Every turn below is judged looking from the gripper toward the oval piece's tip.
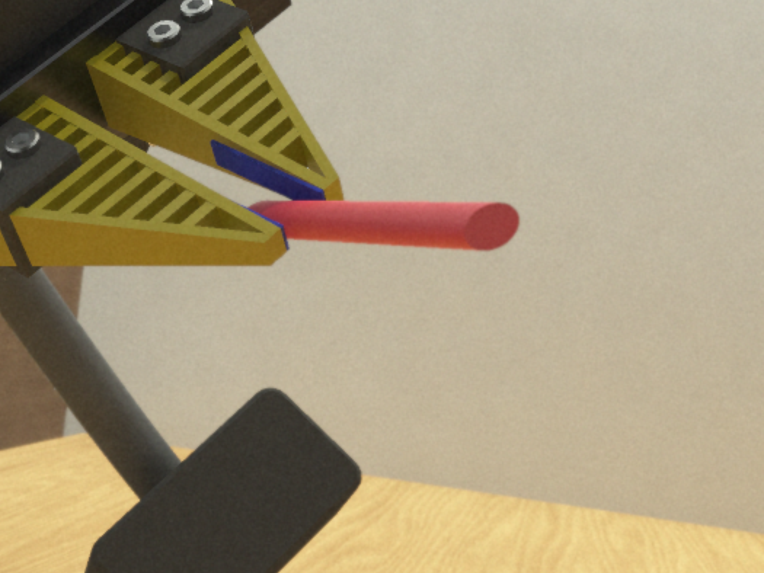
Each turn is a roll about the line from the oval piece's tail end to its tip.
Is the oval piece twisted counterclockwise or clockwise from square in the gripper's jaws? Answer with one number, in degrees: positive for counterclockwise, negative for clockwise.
18
